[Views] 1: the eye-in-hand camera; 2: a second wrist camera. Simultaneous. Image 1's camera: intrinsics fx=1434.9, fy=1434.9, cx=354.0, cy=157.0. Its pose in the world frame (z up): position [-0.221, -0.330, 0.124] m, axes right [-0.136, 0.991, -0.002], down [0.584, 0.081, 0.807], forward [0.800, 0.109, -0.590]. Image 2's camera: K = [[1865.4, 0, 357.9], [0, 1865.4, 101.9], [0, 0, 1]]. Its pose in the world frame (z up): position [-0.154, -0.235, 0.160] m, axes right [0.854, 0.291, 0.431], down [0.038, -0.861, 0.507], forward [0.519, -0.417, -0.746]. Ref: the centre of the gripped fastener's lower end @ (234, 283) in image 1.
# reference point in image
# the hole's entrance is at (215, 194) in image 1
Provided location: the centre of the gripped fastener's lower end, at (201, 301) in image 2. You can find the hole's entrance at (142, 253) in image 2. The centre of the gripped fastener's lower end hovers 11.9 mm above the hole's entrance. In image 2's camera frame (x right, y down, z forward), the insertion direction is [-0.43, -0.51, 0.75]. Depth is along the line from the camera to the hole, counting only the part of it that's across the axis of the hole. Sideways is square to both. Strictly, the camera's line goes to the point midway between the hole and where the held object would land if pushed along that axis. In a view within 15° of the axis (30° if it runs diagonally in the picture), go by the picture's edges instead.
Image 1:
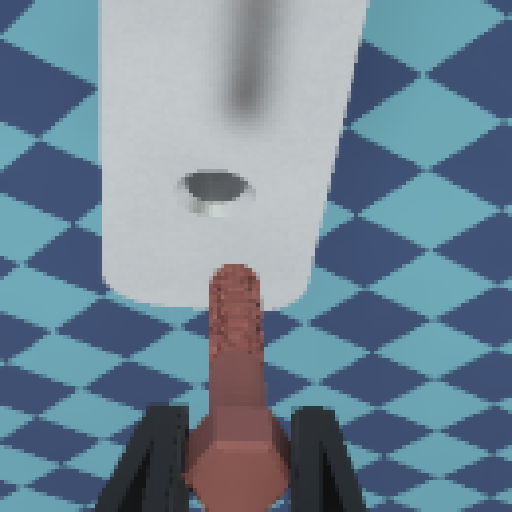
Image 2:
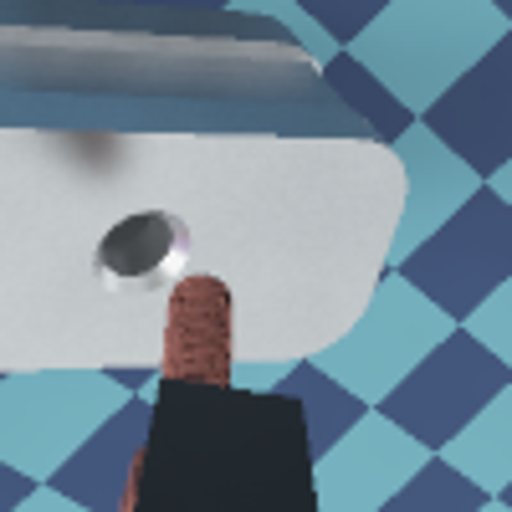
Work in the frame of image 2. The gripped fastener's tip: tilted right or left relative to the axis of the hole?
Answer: Right
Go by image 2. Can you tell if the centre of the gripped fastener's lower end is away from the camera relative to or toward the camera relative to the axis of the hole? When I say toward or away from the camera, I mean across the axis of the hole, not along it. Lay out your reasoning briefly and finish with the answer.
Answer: Image 2: tip at (201, 301), hole at (142, 253)
Image 1: tip at (234, 283), hole at (215, 194)
Let g be the gap along the axis, d the offset away from image 2's camera, and s the offset to the right in image 2
s ≈ 2.3 mm
In image 2 it looks 6.4 mm out along the axis: 0.66 g + 0.75 d - 0.01 s = 6.4
In image 1 it looks 2.9 mm across the axis (right is positive): -0.78 d + 0.63 s = 2.9
Solving: g = 11.8 mm, d = -1.9 mm
Answer: Toward
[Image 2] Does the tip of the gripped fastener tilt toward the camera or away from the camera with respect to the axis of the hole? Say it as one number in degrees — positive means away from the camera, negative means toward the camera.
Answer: 18
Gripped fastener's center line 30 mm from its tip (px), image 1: (238, 457)
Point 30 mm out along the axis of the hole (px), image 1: (198, 423)
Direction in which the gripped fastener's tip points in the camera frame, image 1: [-0.09, -0.49, 0.87]
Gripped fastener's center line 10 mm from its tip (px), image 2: (197, 361)
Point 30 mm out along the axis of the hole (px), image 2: (267, 458)
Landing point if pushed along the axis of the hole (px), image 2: (154, 227)
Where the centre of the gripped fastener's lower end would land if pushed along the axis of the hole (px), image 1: (239, 198)
